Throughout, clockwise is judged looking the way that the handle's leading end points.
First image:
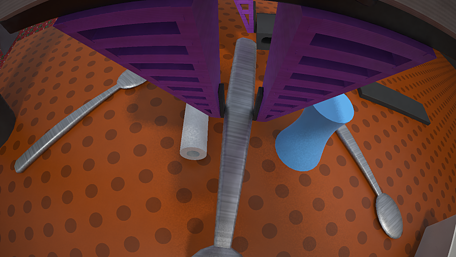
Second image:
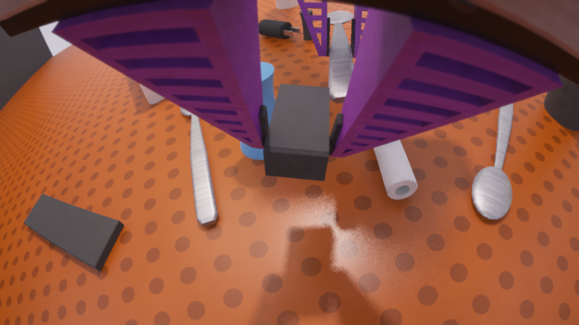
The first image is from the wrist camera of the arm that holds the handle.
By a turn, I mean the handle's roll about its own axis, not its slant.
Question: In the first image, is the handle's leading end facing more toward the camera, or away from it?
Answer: away
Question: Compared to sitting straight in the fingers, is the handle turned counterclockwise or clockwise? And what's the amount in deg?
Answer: 12° clockwise
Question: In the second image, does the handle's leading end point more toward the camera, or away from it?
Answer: toward
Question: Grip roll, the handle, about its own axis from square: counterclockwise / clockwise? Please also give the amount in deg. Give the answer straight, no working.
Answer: 12° clockwise
